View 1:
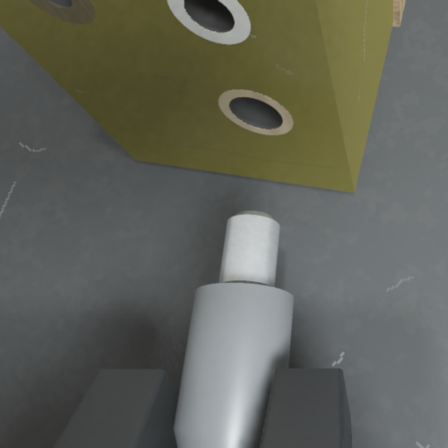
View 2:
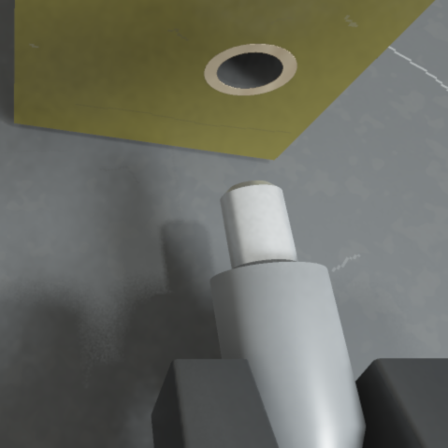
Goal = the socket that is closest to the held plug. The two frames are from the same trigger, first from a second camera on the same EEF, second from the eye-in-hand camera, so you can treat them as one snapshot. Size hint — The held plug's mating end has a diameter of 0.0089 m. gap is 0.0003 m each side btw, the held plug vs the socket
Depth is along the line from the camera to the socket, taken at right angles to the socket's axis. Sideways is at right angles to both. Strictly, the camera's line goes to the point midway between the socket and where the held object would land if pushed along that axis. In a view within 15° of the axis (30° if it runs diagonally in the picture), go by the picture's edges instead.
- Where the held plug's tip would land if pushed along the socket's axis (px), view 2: [249, 97]
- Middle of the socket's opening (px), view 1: [256, 113]
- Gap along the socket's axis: 16.9 mm
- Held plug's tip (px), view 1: [254, 217]

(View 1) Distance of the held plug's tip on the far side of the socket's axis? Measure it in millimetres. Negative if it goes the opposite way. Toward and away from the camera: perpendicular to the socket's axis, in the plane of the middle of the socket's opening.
5.2

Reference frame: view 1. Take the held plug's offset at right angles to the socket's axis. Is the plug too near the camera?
No
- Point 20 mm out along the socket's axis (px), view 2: [248, 186]
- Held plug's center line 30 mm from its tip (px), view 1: [233, 399]
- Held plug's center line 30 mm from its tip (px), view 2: [289, 393]

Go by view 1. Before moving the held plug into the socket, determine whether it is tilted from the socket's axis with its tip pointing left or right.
Left

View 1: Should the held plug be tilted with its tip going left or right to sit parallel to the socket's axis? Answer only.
Right
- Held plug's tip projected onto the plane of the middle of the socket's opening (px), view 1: [279, 137]
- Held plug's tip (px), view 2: [248, 188]

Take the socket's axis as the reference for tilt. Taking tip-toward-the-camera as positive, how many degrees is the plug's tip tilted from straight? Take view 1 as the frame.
-5 degrees
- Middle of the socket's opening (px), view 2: [249, 71]
